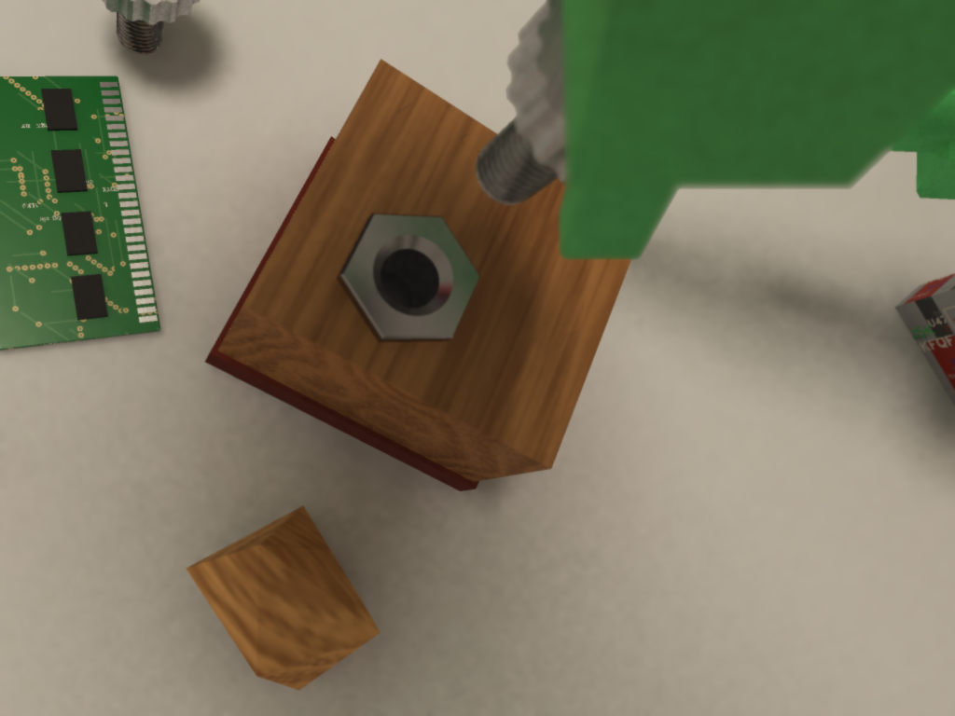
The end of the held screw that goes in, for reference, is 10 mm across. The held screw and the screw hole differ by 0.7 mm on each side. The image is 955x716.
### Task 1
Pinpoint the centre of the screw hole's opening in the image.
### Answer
[413, 275]

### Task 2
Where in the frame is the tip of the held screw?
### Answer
[505, 173]

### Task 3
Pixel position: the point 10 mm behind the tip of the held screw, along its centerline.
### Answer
[537, 147]

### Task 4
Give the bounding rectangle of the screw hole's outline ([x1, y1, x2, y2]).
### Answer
[383, 245, 443, 305]

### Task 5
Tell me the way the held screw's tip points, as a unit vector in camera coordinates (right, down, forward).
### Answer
[-0.40, 0.14, 0.90]

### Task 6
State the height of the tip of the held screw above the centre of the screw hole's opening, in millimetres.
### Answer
39 mm

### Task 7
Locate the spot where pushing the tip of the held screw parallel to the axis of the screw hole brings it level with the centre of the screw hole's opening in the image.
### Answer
[418, 254]

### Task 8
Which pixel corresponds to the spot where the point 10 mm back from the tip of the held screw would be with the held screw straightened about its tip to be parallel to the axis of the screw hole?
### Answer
[536, 144]

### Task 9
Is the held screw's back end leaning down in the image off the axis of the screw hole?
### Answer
Yes

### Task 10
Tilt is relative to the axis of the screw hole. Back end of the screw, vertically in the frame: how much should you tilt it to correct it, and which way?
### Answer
3°, up

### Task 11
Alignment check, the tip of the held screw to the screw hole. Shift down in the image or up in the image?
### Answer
Down
